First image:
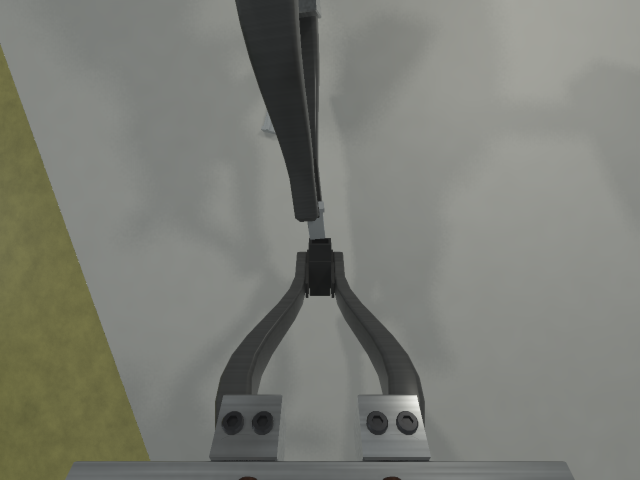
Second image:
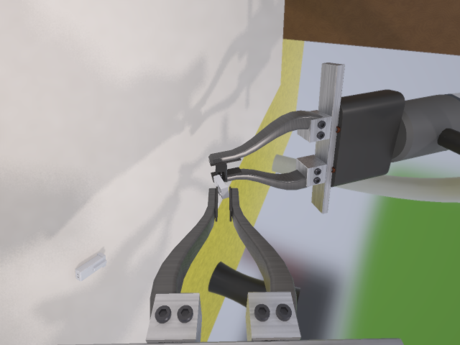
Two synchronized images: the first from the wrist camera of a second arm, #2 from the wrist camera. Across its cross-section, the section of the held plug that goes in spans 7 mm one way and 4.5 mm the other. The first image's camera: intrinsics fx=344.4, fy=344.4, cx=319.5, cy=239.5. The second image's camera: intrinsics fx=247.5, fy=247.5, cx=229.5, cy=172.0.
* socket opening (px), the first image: (319, 241)
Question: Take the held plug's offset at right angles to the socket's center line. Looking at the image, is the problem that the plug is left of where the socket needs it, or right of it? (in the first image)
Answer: It's left of it.
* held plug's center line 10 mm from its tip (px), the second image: (221, 187)
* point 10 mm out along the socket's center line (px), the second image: (221, 184)
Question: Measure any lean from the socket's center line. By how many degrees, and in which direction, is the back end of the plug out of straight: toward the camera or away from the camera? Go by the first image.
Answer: 19.2°, toward the camera
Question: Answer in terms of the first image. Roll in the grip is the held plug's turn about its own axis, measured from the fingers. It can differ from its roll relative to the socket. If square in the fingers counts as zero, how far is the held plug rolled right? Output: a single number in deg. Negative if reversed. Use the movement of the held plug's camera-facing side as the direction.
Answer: 8.0
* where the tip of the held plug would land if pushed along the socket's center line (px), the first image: (317, 238)
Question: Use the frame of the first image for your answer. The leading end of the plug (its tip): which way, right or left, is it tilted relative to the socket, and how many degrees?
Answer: Right, 5.0°
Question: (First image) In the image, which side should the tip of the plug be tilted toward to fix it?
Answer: Left
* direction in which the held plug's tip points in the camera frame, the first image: [0.09, 0.72, 0.69]
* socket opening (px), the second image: (221, 176)
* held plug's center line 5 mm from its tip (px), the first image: (316, 227)
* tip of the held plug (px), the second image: (216, 179)
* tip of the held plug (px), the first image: (317, 236)
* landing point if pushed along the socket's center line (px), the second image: (216, 178)
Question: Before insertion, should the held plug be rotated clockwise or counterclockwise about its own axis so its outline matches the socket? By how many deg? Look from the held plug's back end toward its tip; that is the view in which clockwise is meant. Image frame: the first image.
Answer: 2.2° clockwise
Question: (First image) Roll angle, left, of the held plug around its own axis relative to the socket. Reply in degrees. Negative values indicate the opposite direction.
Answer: -2.2
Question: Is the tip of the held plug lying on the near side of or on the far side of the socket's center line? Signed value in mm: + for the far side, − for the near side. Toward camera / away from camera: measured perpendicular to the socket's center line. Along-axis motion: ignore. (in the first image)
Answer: 3.3
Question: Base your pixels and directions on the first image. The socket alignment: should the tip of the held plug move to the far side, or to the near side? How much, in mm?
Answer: 3.3 mm to the near side
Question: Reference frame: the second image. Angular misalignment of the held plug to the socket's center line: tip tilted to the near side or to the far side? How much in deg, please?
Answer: 2.3° to the near side
